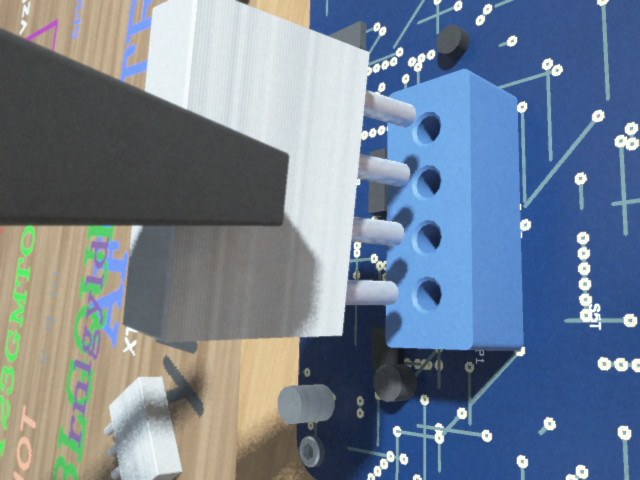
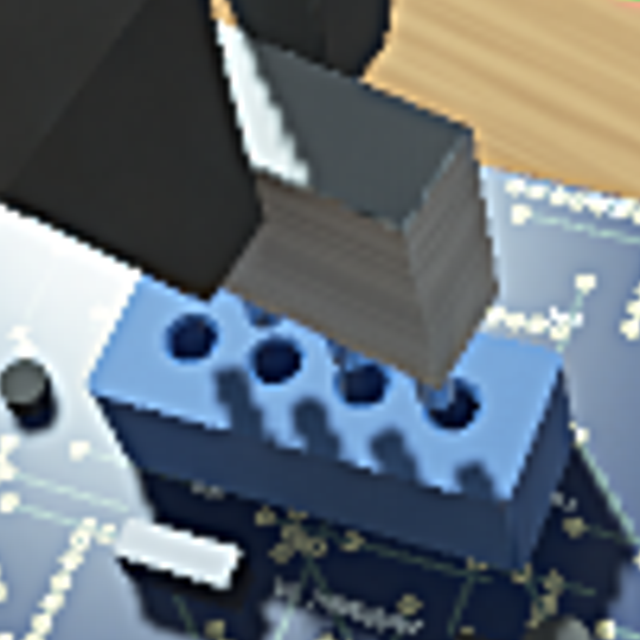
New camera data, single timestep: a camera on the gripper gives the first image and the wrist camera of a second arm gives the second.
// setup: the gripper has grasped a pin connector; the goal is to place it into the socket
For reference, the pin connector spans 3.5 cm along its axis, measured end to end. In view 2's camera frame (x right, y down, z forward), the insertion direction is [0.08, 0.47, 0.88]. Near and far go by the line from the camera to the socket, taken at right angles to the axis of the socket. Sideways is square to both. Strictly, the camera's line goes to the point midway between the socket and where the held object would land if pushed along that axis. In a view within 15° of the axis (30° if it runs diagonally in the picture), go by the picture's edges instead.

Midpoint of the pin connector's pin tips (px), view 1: (398, 204)
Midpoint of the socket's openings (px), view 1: (426, 210)
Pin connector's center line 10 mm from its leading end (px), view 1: (344, 195)
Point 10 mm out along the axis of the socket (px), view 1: (380, 198)
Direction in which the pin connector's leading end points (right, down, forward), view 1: [0.75, 0.07, 0.66]
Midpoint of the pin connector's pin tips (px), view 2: (307, 332)
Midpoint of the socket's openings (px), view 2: (319, 371)
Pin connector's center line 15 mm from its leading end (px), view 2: (276, 239)
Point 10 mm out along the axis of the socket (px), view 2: (295, 308)
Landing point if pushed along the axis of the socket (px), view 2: (321, 372)
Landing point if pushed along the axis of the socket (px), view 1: (426, 212)

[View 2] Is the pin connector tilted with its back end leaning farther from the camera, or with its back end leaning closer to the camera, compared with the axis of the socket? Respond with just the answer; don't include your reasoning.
Closer

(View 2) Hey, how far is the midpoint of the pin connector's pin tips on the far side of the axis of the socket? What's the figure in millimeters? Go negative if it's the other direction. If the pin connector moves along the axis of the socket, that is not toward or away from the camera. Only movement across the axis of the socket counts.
0

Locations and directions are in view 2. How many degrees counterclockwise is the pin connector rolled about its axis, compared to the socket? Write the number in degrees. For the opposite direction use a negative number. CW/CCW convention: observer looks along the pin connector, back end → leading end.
-9

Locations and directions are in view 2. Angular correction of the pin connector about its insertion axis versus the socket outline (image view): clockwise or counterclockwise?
counterclockwise

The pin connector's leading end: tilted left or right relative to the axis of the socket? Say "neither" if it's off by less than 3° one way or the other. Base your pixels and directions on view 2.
neither
